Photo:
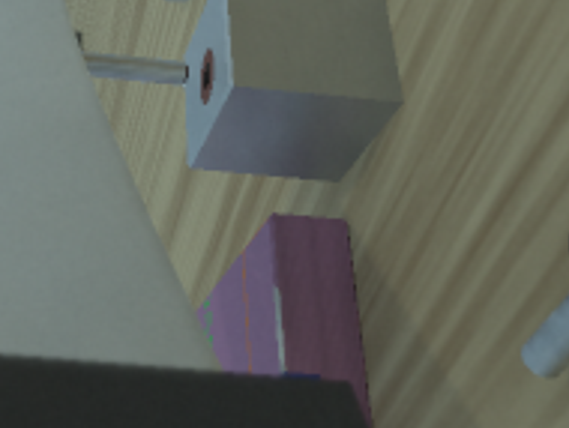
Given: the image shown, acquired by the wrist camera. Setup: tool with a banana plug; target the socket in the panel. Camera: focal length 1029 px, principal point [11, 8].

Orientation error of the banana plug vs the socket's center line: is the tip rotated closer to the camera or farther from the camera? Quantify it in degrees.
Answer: Unclear from this view: probably between 14° closer and 15° farther. A closer look or another angle would help.

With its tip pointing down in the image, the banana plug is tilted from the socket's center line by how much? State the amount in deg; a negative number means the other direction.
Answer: 0

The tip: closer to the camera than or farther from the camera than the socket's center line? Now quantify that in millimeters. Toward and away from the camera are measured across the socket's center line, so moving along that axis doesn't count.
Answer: 0.0 mm

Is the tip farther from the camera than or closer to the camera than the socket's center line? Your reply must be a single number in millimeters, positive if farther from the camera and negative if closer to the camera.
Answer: 0.0

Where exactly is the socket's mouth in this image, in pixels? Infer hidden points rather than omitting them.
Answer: [207, 76]

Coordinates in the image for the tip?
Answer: [186, 73]

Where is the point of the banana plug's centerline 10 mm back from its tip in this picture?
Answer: [126, 67]

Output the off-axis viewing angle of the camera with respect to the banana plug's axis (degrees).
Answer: 78

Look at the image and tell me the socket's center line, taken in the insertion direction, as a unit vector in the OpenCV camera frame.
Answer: [0.99, 0.10, 0.03]

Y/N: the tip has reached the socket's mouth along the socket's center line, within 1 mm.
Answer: no

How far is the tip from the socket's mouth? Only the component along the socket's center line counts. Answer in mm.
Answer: 3.4 mm

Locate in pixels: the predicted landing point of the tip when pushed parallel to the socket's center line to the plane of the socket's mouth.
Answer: [207, 75]
